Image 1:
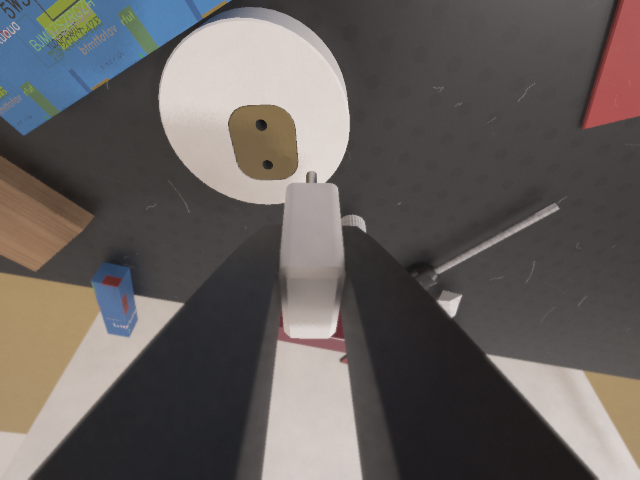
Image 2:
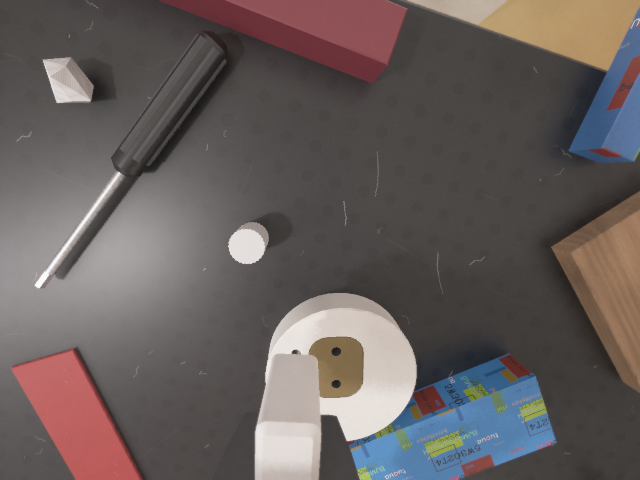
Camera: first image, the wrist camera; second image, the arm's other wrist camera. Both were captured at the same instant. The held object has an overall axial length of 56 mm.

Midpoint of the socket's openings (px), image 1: [264, 146]
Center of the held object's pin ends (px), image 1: [311, 193]
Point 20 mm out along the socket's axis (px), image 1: [257, 171]
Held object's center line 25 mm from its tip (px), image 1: [310, 237]
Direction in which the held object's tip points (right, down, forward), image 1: [0.01, -0.74, 0.67]
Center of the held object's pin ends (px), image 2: [295, 372]
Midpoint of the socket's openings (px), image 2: [336, 368]
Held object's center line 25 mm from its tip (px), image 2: [292, 412]
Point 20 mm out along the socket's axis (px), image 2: [341, 395]
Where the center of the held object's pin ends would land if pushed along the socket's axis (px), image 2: [295, 349]
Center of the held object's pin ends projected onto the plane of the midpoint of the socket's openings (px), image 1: [312, 168]
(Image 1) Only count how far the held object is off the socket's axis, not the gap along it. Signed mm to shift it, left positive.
23.0 mm
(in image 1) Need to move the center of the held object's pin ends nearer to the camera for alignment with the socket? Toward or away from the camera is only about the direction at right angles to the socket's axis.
Yes
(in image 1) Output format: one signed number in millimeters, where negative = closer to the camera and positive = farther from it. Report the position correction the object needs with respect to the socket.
-6.5
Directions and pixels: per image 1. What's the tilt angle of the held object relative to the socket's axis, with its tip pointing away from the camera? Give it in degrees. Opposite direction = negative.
-2
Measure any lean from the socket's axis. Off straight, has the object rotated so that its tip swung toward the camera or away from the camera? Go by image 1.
Toward the camera
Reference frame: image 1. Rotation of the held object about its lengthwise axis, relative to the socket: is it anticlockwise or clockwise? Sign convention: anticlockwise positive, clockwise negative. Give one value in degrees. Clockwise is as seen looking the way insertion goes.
-4
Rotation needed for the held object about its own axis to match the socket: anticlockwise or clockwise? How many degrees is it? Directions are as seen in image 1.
4 degrees anticlockwise
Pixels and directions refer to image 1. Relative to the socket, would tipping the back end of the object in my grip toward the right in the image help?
No
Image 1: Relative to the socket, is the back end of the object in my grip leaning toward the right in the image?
Yes
